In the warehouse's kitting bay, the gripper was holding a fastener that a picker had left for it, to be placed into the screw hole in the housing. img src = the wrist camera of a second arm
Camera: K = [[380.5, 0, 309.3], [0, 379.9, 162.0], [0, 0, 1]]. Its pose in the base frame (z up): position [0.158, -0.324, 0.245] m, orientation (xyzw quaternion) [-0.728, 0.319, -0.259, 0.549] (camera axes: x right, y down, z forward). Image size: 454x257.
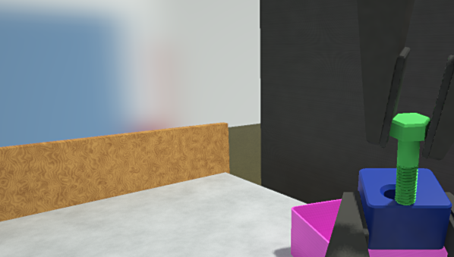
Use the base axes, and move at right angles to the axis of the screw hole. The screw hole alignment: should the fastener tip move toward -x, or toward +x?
+x

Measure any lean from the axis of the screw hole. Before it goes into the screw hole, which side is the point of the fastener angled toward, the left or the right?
It's angled toward the right.

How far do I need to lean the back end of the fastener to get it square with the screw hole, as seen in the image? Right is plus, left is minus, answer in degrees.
3.1°

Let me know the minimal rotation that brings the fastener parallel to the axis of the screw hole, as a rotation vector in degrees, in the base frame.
[3, 2, 1]

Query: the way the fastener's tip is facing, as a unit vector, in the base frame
[0.20, 0.07, -0.98]

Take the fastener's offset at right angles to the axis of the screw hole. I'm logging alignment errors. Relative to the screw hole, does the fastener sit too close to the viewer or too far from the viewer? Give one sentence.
It sits too close to the viewer.

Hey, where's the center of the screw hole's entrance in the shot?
(395, 191)

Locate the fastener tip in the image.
(405, 200)

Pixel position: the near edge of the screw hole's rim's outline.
(394, 197)

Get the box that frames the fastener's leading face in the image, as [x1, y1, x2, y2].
[395, 195, 415, 205]

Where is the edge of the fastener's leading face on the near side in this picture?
(404, 205)

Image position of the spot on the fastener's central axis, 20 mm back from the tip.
(408, 154)

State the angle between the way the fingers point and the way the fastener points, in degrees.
9.7°

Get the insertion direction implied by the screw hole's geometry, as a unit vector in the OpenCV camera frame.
[0.00, 0.89, 0.45]

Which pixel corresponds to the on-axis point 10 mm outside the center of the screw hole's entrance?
(398, 170)

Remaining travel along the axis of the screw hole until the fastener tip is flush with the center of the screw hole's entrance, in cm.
0.04 cm

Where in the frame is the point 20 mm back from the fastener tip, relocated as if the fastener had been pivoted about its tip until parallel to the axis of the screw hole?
(411, 154)

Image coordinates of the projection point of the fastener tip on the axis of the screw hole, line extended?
(395, 190)

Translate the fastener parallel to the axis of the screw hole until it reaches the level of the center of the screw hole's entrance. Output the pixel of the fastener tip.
(405, 201)
